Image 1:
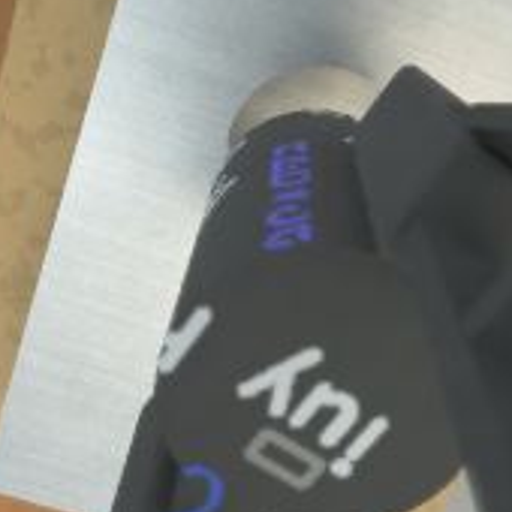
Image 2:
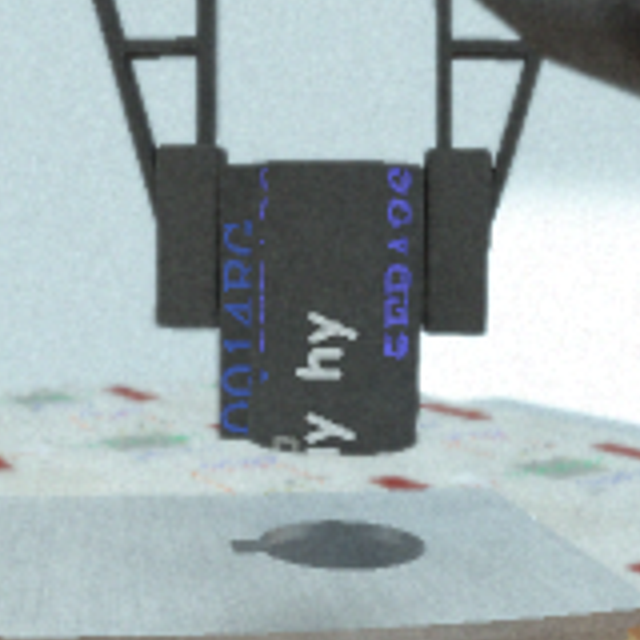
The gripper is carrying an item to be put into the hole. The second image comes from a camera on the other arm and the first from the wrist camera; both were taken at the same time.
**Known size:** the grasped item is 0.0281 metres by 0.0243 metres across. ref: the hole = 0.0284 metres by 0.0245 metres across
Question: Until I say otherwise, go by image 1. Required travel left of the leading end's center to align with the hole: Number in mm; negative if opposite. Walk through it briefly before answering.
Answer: Leading end at x=314, y=211, hole at x=317, y=157
Gap along the axis ≈ 15.5 mm
Pushed straight in, it lands at x=311, y=170
Its miss has a component of 7.1 px left
Scale that way ≈ 7.47 px/mm
Offset = 7.1 / 7.47 = 1.0 mm
Answer: -1.0

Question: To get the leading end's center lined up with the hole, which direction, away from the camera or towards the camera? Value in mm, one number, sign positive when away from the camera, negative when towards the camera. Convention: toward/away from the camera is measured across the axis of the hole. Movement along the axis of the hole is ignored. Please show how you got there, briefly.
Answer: Image 1: leading end at x=314, y=211, hole at x=317, y=157
Image 2: leading end at x=332, y=439, hole at x=341, y=543
Let g be the gap along the axis, d the offset away from image 1's camera, and s the offset to the right in image 1
s ≈ -0.9 mm
In image 1 it looks 6.2 mm out along the axis: 0.3 g + 0.95 d + 0.01 s = 6.2
In image 2 it looks 14.7 mm out along the axis: 0.96 g - 0.18 d - 0.23 s = 14.7
Solving: g = 15.4 mm, d = 1.7 mm
Answer: -1.7

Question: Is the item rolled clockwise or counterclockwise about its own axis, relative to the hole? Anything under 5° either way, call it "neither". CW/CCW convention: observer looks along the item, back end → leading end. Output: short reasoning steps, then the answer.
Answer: Across its leading end, its midline runs from x=228, y=154 to x=395, y=266
Matched to the hole, that would run from x=216, y=176 to x=408, y=245
So it's rolled about 15° clockwise
Answer: Clockwise
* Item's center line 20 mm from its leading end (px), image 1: x=317, y=287
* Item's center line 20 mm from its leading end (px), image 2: x=336, y=297
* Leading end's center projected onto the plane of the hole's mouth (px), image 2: x=328, y=543

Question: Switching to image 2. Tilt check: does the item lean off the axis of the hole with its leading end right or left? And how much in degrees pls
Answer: 0°
